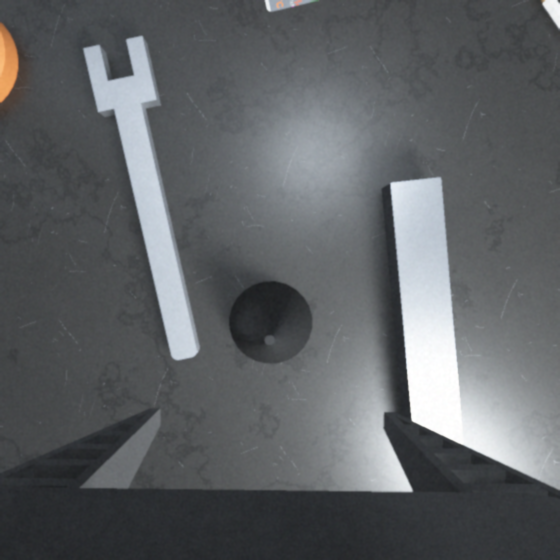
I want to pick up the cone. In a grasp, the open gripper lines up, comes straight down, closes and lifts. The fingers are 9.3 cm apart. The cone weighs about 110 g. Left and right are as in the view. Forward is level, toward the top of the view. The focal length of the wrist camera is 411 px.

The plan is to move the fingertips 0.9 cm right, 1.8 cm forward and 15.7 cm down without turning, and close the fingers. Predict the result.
A finger catches its edge, and pushes it aside.

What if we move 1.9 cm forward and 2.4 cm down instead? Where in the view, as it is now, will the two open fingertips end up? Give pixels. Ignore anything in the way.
(174, 355) and (371, 358)

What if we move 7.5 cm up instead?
(71, 547) and (466, 550)

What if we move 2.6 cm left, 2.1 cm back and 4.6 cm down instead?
(135, 419) and (311, 422)

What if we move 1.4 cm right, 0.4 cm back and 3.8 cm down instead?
(209, 394) and (391, 396)

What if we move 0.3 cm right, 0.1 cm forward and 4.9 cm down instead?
(192, 376) and (365, 379)

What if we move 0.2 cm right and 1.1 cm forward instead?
(163, 391) and (387, 394)

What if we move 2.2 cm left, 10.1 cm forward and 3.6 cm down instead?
(131, 183) and (323, 187)
